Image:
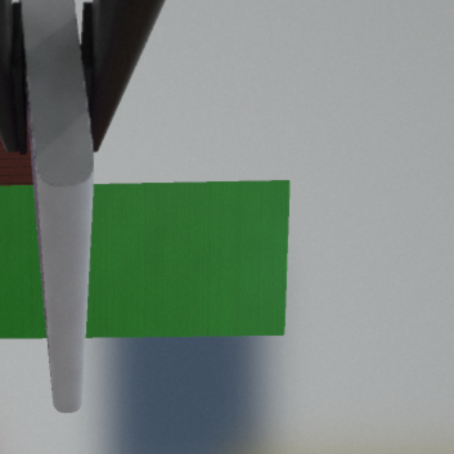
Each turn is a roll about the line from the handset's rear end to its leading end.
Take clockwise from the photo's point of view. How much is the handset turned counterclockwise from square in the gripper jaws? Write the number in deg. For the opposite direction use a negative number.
+5.0
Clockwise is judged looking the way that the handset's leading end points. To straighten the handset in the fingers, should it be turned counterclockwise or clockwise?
clockwise
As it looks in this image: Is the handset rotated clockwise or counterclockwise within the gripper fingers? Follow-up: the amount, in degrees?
counterclockwise, 5.0 degrees
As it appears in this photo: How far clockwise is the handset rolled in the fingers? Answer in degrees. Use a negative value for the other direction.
-5.0
